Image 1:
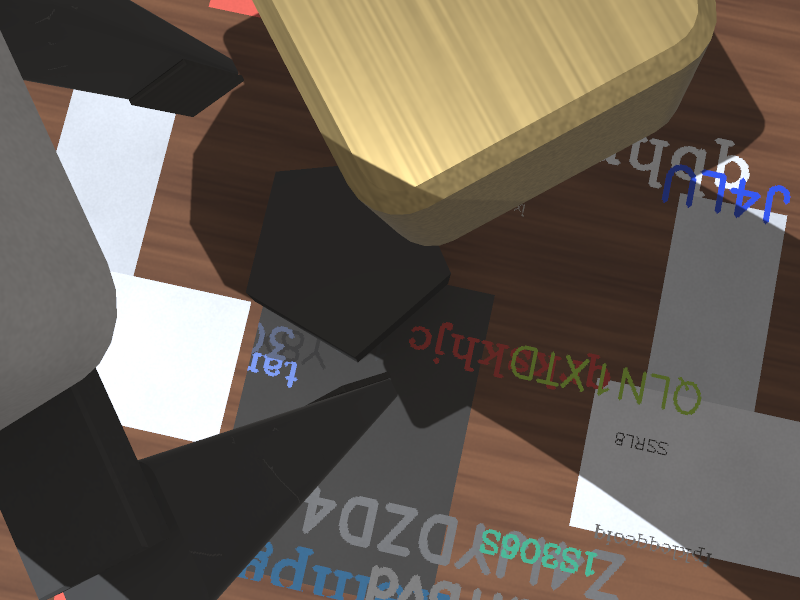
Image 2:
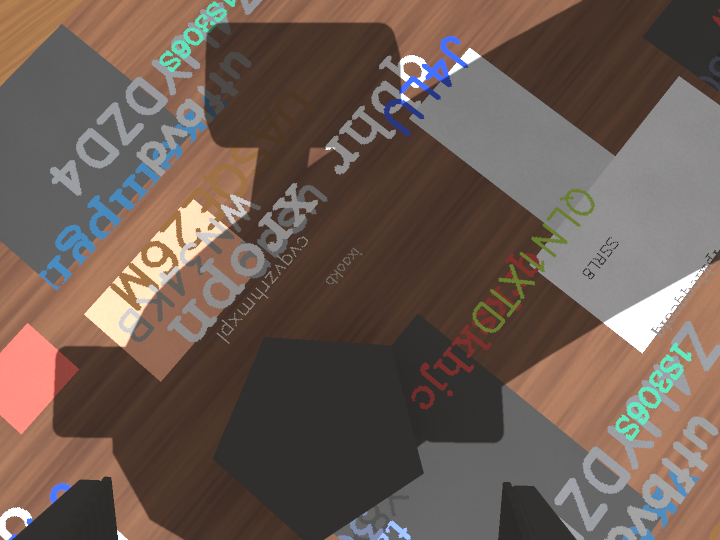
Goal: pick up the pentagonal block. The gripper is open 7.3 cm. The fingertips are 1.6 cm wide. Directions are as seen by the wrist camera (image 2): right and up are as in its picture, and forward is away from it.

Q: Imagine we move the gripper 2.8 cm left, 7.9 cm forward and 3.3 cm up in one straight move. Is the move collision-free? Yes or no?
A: No
